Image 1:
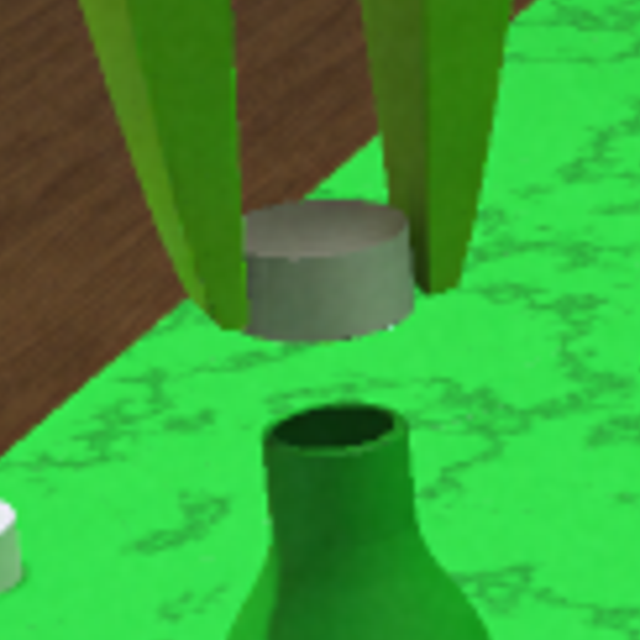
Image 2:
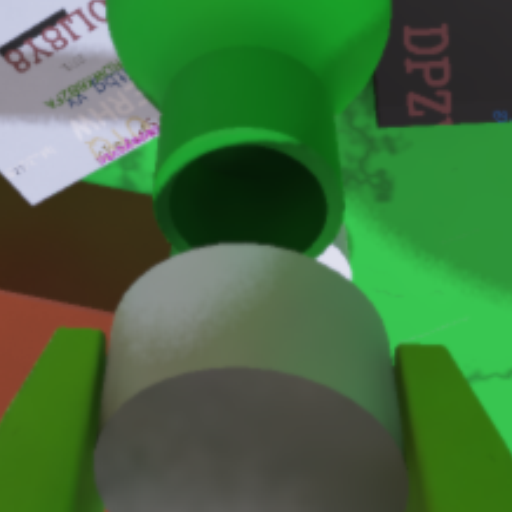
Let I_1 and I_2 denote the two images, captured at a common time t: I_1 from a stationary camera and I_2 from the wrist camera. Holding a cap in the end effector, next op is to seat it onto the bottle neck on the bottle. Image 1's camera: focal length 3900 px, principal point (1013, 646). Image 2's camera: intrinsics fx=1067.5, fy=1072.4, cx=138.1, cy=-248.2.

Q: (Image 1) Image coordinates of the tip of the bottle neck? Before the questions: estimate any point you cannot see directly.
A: (334, 427)
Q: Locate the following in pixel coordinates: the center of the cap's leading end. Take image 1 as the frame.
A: (323, 312)
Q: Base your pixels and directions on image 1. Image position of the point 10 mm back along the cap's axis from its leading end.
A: (316, 249)
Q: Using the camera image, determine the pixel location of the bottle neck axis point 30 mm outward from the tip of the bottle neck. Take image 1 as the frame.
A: (315, 240)
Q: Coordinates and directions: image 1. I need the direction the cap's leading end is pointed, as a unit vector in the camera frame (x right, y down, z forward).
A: [0.02, 0.91, 0.42]
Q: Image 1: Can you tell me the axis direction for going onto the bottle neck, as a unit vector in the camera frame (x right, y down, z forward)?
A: [0.02, 0.91, 0.41]
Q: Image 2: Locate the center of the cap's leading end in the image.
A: (248, 348)
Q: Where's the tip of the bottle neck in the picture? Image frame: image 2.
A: (247, 208)
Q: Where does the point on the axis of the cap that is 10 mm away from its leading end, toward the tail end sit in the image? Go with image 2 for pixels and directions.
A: (248, 444)
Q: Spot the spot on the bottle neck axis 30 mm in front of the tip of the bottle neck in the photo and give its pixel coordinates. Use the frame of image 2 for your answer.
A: (249, 460)
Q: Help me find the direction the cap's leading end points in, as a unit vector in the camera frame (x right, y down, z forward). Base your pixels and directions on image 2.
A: [0.10, -0.36, 0.93]
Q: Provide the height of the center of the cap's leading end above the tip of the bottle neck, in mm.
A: 18 mm
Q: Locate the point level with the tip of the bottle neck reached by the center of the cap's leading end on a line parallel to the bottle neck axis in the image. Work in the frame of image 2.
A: (247, 208)
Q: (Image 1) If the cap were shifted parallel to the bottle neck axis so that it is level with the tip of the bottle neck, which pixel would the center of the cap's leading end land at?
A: (334, 427)
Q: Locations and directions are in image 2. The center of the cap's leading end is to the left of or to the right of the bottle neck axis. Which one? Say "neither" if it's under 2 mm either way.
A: neither
